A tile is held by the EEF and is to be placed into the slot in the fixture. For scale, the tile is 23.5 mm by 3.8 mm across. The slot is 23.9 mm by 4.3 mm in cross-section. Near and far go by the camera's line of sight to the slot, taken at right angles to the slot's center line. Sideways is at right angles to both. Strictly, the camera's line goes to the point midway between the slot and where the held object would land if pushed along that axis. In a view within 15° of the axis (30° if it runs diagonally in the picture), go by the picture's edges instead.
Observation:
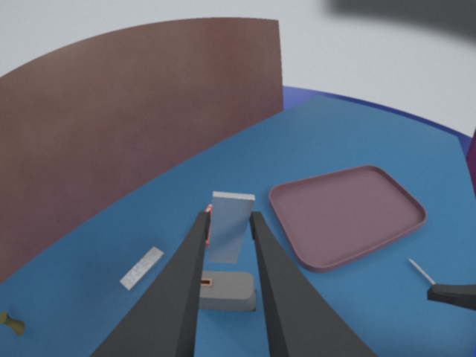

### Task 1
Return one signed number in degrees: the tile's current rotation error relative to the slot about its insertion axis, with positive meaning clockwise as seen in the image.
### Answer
-5
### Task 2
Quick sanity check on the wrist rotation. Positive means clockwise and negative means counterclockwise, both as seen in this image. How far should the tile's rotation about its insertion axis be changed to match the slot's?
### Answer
5°
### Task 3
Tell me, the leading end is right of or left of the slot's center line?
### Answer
right
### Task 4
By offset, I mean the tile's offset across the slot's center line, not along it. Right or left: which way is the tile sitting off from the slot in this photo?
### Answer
right
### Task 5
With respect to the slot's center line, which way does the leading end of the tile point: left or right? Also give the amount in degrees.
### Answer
15° left
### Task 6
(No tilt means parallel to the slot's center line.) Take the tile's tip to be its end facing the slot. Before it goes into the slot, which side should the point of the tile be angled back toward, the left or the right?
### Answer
It should be angled back toward the right.
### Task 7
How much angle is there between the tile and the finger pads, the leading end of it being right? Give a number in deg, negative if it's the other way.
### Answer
-7
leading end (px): (221, 260)
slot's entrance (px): (198, 281)
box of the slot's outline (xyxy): [186, 278, 210, 284]
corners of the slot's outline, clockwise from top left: (186, 278), (210, 280), (209, 284), (186, 282)
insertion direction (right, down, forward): [0.12, 0.70, 0.71]
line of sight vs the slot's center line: 25°
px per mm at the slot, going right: 1.0
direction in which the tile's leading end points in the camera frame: [-0.14, 0.74, 0.66]
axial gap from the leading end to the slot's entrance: 33.0 mm
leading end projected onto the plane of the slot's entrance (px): (227, 274)
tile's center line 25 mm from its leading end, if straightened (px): (215, 246)
